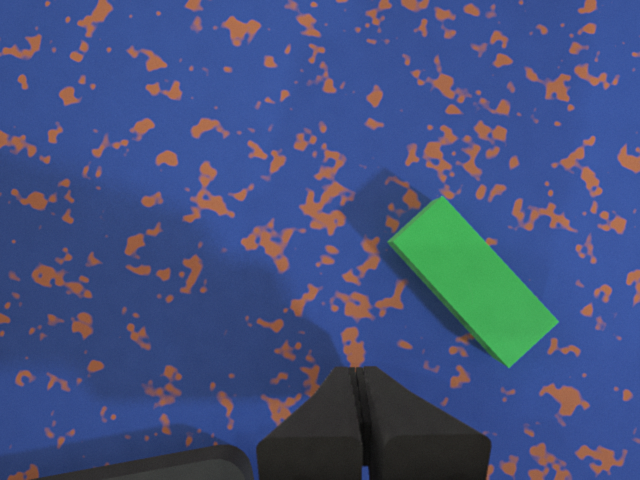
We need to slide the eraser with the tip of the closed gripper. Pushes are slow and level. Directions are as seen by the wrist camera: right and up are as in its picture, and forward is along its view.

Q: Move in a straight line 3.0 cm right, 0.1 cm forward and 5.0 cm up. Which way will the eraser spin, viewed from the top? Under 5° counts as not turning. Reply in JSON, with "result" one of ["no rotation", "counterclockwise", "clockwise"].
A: {"result": "clockwise"}

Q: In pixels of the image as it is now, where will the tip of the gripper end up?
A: (443, 236)
